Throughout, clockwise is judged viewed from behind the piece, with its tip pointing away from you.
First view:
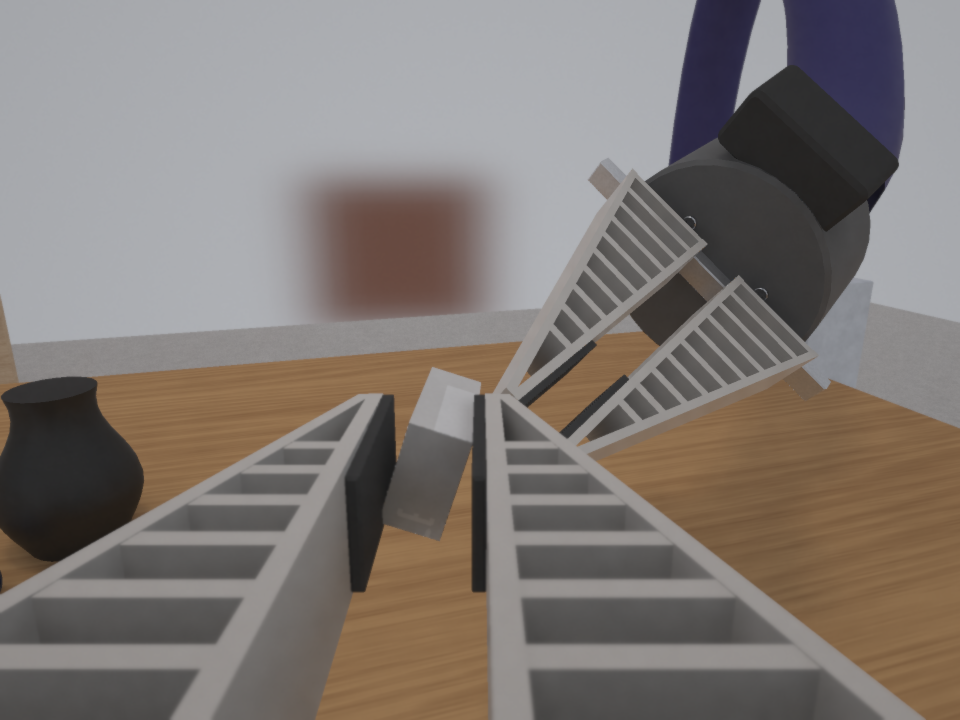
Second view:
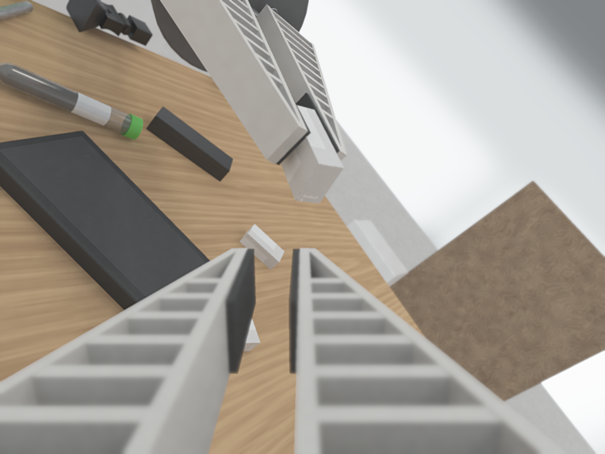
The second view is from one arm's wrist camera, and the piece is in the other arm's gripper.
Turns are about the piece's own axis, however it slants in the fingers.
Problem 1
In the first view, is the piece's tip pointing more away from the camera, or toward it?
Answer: away
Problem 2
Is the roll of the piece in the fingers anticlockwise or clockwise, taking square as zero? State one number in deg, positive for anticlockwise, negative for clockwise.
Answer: -18
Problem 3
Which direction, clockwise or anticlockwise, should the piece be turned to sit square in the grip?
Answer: anticlockwise
